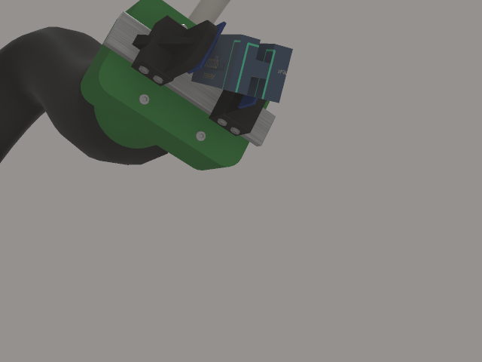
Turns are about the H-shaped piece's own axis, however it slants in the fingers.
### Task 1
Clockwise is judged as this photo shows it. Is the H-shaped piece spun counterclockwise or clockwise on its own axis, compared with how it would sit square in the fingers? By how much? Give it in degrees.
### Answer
counterclockwise, 19 deg

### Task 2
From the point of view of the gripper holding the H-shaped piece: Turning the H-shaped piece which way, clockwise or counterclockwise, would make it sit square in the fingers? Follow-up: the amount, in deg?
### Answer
counterclockwise, 19 deg

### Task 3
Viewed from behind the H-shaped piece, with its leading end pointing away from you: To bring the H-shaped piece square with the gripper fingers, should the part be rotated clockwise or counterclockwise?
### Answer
counterclockwise

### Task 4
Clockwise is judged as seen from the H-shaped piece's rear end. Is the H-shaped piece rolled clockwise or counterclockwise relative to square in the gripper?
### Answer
clockwise
